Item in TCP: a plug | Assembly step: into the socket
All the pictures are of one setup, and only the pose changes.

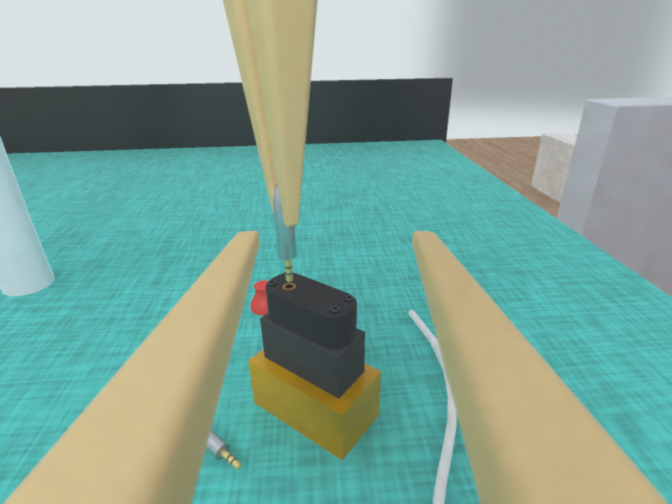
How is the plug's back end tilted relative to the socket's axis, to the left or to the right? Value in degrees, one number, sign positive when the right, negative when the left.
-0.3
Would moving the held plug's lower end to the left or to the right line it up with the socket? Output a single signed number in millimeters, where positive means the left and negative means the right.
0
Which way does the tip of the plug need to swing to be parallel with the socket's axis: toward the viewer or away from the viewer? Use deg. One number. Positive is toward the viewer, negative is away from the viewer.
-0.8

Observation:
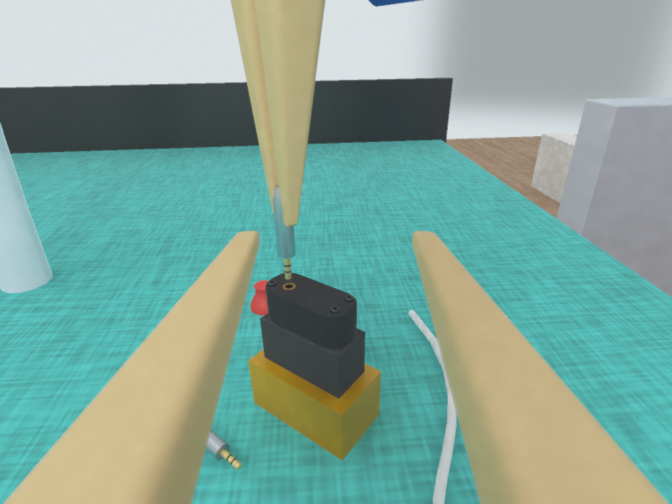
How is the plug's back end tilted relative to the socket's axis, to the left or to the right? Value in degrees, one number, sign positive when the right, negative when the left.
0.3
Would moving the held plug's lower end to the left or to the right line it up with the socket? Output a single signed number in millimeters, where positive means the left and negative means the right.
0
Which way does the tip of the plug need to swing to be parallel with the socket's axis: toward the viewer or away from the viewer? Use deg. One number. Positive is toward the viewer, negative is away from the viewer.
-0.1

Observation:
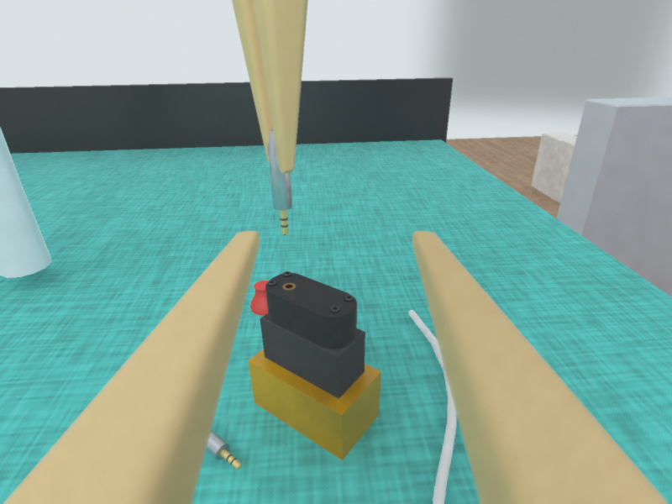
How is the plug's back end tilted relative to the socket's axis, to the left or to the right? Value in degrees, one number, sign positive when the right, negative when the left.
0.0
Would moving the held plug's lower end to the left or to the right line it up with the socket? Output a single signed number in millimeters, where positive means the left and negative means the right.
0
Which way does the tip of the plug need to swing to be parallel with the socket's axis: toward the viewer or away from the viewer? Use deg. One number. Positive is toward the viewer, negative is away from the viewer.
0.0

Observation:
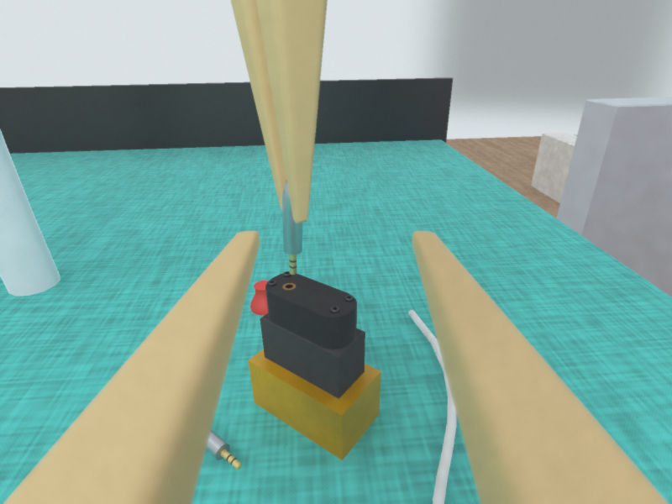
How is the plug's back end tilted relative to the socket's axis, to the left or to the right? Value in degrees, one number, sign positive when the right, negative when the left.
2.9
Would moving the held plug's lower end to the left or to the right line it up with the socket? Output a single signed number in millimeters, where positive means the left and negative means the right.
3
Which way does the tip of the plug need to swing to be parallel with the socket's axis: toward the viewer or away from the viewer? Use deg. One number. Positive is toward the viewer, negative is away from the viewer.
6.1

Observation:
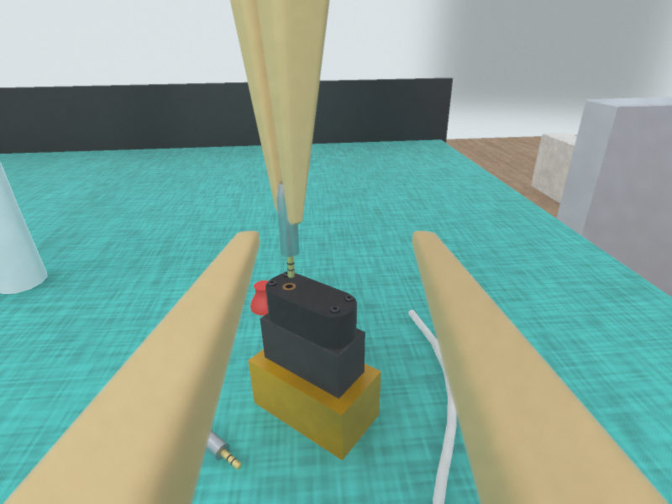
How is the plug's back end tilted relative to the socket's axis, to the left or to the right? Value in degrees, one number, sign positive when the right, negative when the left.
0.7
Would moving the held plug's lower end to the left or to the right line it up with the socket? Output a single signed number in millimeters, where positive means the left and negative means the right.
2
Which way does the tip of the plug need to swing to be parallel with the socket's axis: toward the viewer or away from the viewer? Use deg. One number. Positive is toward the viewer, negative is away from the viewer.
2.2

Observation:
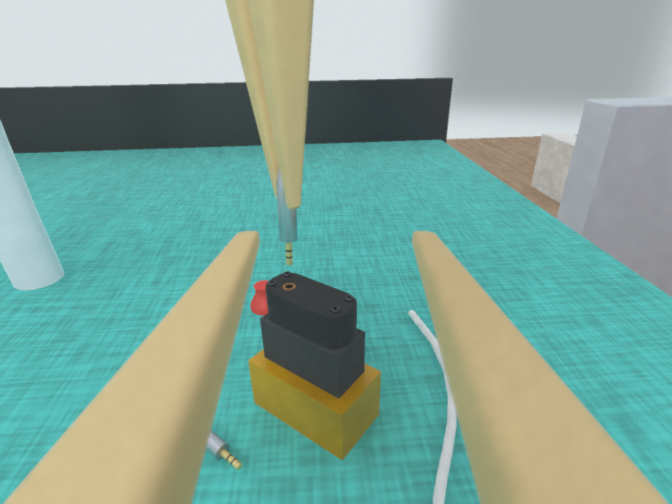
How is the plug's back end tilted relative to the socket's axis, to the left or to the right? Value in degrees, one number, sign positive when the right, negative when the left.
1.8
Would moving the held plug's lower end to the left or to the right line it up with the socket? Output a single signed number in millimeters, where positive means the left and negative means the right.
1
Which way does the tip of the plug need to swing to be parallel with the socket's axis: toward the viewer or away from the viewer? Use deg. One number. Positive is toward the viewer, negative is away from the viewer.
-0.9

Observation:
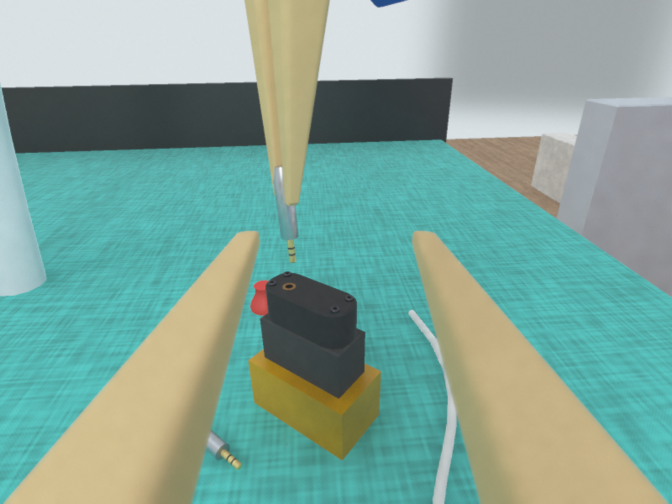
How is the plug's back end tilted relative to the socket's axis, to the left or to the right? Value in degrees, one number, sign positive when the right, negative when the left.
-2.7
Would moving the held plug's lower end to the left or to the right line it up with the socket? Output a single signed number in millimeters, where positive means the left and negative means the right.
3
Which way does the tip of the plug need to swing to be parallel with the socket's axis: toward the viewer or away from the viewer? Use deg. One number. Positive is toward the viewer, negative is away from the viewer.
-4.3
